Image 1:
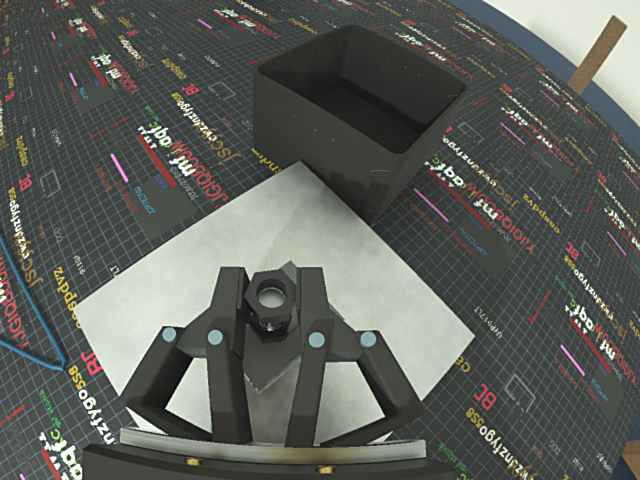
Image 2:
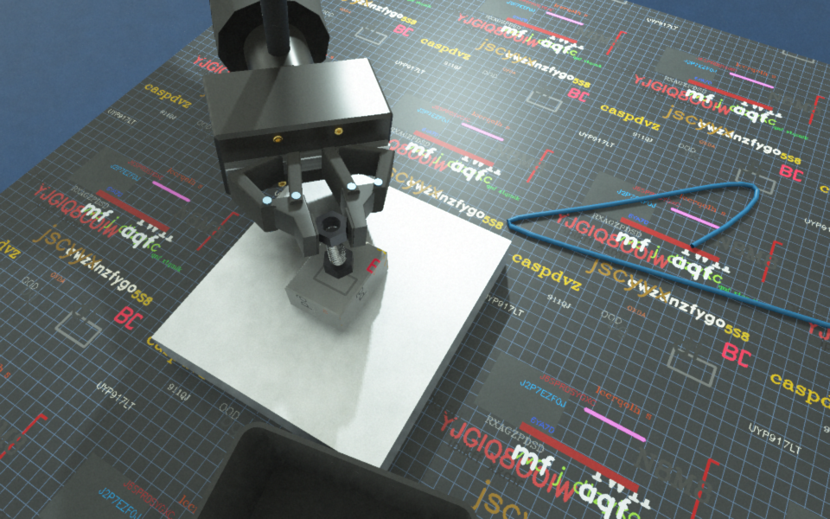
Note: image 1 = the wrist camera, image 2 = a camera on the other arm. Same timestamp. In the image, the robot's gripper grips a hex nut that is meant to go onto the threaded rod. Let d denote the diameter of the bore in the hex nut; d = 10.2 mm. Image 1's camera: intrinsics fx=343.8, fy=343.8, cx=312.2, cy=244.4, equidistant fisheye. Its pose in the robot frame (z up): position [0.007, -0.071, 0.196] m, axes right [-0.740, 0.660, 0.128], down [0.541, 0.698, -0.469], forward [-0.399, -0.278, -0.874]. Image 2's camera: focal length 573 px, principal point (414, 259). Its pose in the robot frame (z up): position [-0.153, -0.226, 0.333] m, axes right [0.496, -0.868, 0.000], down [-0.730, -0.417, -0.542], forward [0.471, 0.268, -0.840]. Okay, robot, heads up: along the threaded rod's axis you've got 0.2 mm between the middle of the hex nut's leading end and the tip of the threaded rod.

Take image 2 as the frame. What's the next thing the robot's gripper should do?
It's lined up and straight, so guide it straight on.
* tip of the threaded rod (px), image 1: (271, 301)
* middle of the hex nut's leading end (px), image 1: (271, 301)
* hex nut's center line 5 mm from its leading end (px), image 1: (271, 296)
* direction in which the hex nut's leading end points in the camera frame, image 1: [-0.13, 0.47, 0.87]
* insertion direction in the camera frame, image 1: [-0.13, 0.47, 0.87]
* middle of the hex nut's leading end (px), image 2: (333, 233)
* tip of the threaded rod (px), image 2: (332, 233)
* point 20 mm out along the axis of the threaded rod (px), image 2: (328, 211)
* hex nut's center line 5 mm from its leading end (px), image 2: (331, 228)
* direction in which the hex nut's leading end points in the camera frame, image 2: [0.00, 0.54, 0.84]
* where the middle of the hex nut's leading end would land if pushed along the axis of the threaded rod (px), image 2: (333, 233)
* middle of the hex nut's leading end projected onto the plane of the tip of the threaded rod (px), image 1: (271, 301)
